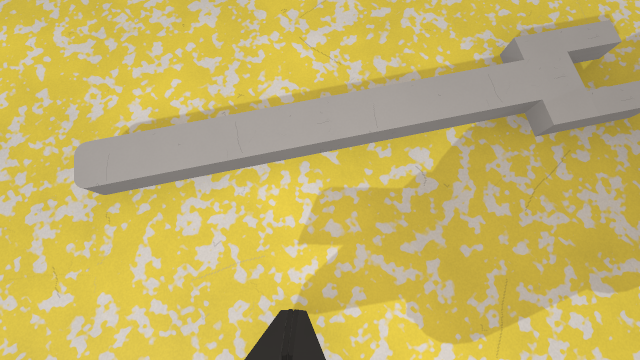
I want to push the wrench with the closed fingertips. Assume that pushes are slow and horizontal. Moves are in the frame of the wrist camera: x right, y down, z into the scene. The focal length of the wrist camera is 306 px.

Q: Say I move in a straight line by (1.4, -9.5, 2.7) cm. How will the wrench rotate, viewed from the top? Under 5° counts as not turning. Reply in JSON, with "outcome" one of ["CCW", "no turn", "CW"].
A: {"outcome": "CW"}
